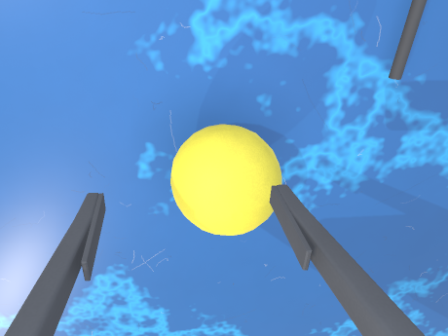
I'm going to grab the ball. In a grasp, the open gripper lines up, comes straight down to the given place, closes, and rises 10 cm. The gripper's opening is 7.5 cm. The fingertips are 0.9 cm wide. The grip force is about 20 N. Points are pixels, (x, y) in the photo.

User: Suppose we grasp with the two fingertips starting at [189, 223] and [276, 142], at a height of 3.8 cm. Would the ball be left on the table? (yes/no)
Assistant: no
